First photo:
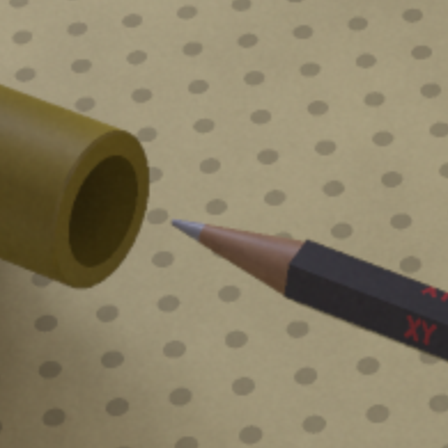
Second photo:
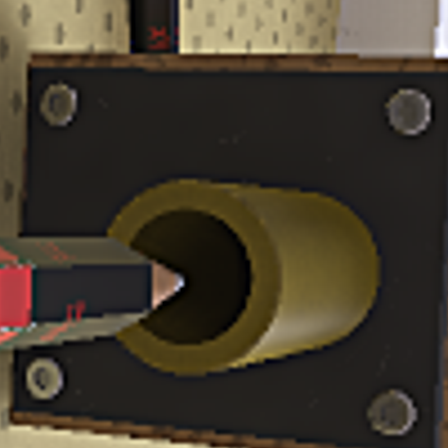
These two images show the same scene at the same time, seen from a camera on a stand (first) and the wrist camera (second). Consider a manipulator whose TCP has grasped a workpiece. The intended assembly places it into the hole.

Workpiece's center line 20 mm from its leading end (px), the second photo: [110, 286]
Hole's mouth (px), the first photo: [103, 211]
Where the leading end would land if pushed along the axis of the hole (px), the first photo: [98, 193]

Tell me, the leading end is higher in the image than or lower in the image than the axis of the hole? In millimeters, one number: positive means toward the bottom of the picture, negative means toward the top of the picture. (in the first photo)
-1.9

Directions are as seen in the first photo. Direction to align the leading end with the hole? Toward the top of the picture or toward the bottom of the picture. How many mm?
1.9 mm down

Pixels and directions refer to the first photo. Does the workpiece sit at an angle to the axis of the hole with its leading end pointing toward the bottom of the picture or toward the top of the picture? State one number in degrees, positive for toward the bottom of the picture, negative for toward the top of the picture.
0
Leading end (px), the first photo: [173, 222]
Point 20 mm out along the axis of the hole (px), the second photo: [121, 281]
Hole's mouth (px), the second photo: [185, 277]

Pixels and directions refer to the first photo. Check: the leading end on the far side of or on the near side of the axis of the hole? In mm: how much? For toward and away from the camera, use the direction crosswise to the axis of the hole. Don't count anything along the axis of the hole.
2.6 mm to the near side

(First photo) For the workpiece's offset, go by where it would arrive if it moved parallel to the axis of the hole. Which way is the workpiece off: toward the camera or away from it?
Toward the camera, 2.6 mm.
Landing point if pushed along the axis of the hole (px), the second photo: [214, 279]
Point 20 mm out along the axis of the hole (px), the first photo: [234, 262]
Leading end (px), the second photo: [180, 281]

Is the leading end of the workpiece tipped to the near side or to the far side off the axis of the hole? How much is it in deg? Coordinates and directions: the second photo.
0°

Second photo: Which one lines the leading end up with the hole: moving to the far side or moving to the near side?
Far side
